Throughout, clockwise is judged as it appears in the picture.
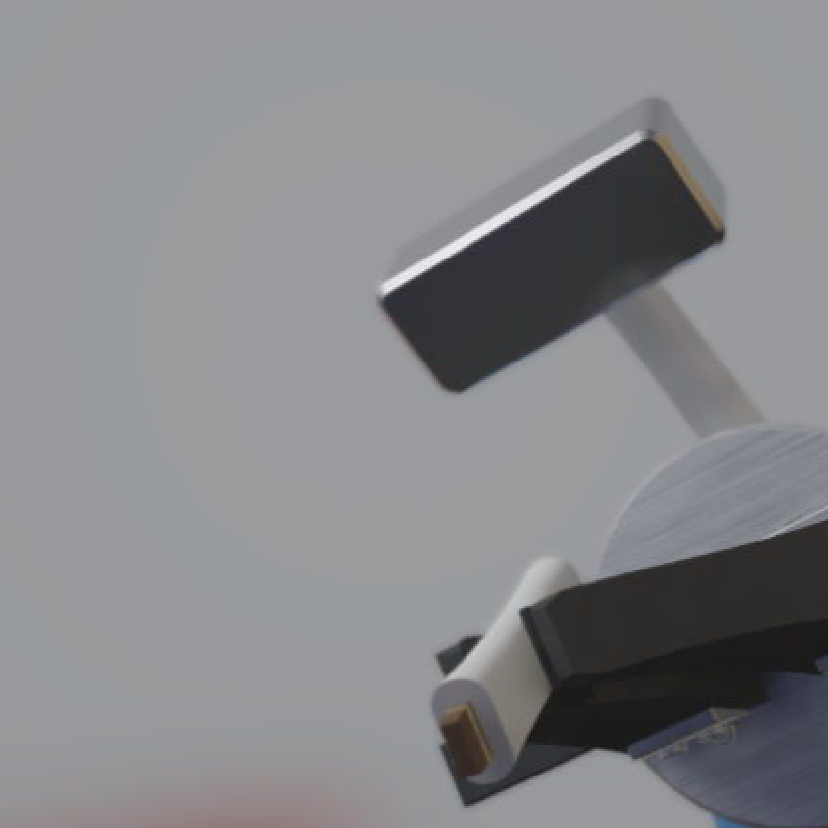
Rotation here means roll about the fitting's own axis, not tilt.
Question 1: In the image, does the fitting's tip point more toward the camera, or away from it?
Toward

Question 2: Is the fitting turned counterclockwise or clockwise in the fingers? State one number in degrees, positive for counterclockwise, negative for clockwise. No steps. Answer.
-8

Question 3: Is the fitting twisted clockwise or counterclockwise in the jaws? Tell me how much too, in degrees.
8° clockwise
